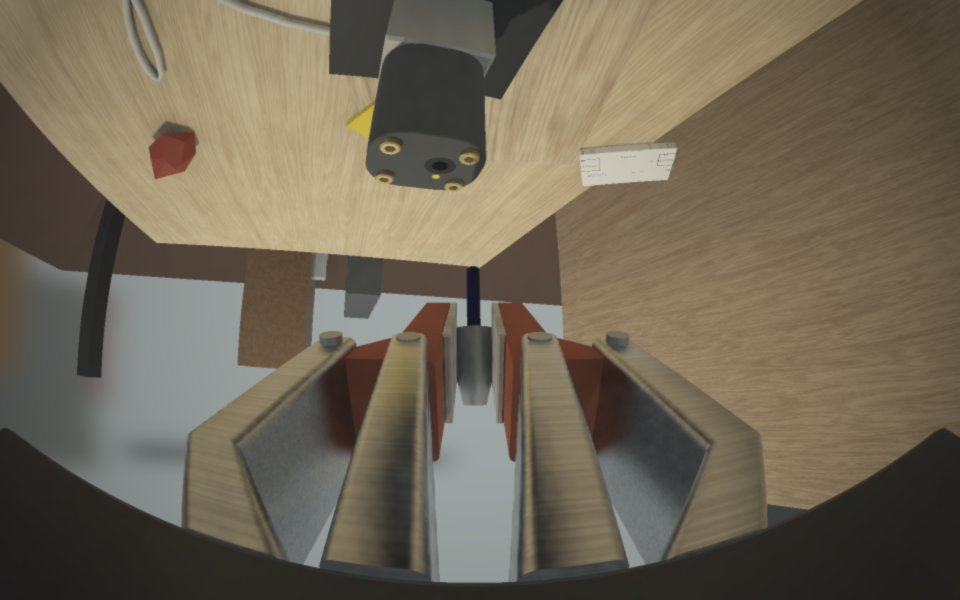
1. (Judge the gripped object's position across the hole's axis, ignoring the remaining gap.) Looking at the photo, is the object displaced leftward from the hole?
No
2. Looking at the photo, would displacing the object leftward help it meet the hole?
Yes
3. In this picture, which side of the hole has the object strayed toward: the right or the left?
It has strayed toward the right.
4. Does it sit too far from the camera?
Yes.
